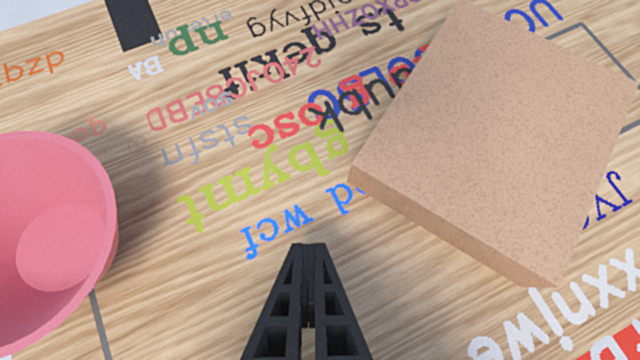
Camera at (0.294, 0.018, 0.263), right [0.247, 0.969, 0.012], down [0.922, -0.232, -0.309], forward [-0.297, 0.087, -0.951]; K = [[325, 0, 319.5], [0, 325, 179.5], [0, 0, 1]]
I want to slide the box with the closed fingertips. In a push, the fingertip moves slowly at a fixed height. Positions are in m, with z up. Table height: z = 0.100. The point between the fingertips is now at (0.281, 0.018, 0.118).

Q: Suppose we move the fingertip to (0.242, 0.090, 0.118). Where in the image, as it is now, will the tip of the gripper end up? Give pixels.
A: (432, 138)

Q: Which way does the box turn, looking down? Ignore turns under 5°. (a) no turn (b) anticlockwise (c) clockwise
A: c

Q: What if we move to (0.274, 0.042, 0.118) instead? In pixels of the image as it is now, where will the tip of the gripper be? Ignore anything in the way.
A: (357, 225)

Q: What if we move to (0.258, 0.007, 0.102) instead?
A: (277, 216)

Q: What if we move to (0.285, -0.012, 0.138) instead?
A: (231, 280)

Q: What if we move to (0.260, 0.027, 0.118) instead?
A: (317, 204)

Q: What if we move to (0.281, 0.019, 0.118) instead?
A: (311, 254)
